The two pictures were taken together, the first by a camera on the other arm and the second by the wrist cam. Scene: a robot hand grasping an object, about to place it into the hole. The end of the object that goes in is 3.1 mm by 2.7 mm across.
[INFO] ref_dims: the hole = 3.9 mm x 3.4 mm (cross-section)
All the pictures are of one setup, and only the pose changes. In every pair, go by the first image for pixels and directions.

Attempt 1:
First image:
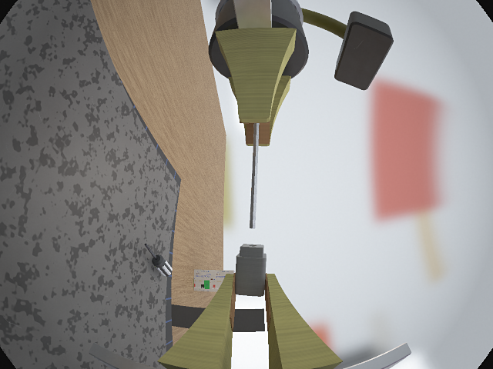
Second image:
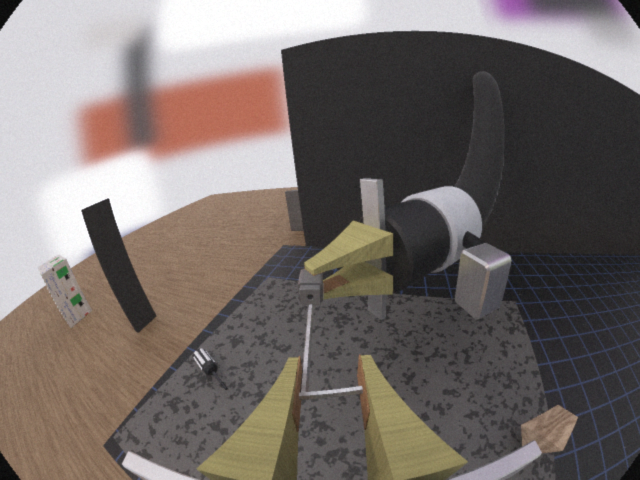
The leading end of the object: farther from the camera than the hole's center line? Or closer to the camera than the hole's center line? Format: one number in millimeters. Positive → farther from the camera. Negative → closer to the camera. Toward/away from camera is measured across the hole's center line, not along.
-0.9
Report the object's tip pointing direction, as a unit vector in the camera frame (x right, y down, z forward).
[-0.05, 0.98, -0.19]

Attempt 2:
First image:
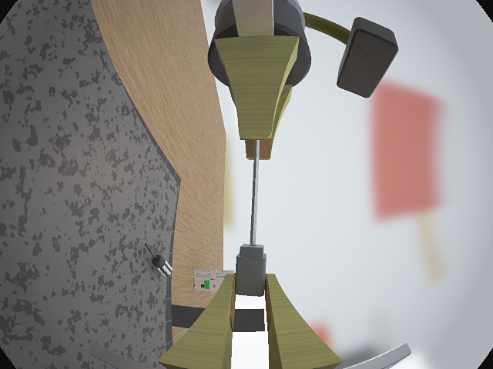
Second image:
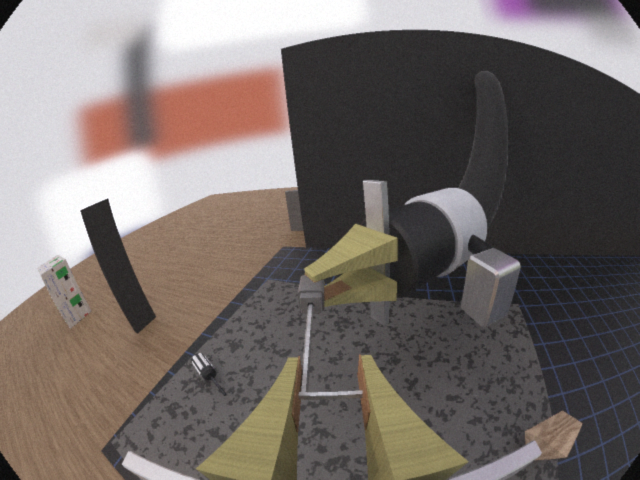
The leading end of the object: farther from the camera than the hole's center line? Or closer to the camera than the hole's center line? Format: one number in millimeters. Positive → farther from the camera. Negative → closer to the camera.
0.0
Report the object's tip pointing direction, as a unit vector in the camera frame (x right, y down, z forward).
[-0.05, 0.98, -0.19]

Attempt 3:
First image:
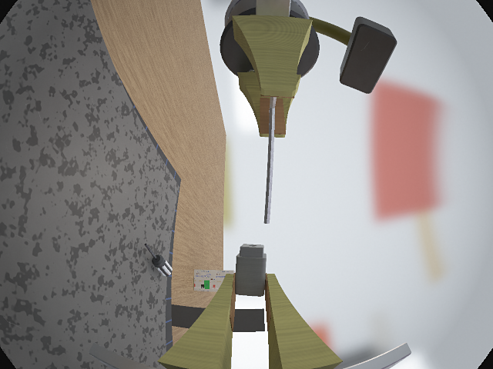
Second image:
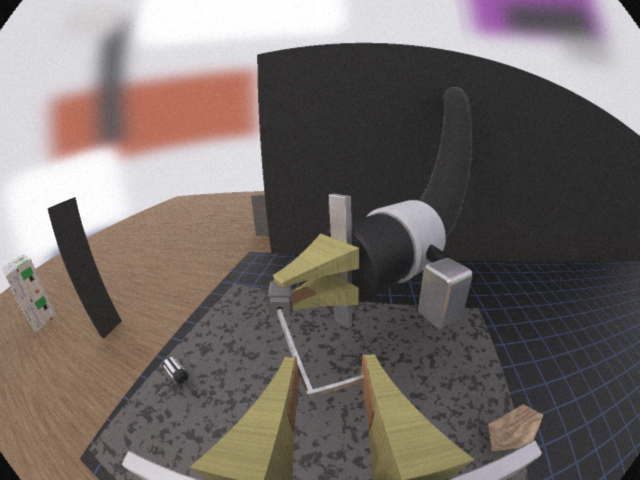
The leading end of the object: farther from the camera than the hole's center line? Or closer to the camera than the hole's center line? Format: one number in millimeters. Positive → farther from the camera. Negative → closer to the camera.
-0.6
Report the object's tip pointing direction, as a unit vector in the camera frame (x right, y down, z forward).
[-0.06, 1.00, 0.01]

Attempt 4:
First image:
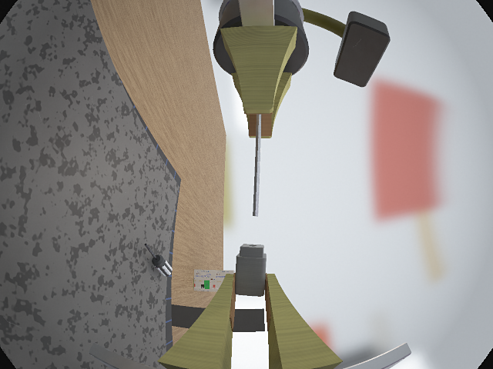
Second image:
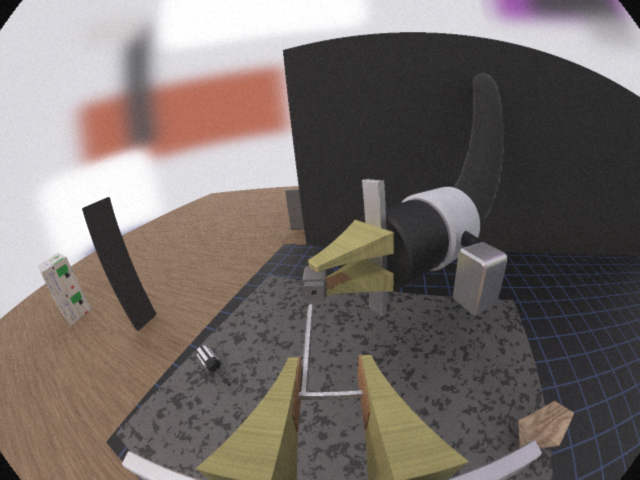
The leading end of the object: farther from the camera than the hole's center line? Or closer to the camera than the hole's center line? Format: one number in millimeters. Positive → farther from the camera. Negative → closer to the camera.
1.3
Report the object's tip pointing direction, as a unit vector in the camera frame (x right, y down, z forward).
[-0.05, 0.98, -0.19]

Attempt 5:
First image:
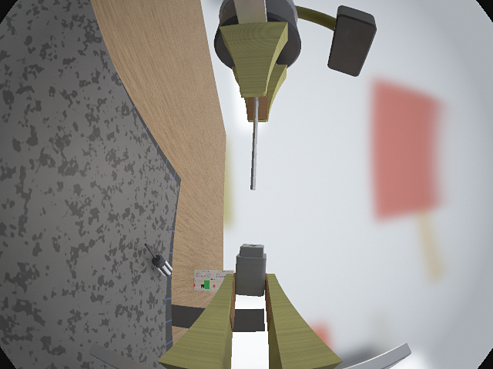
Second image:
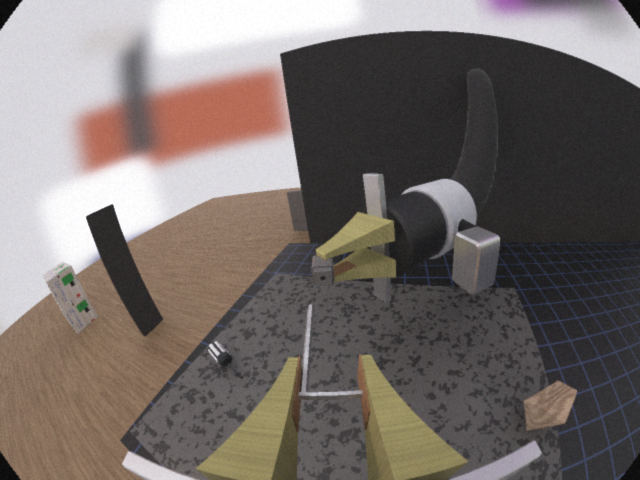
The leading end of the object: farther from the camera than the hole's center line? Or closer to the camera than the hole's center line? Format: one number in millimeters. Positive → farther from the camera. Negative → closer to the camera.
6.8
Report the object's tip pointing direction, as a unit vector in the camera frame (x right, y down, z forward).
[-0.05, 0.98, -0.19]
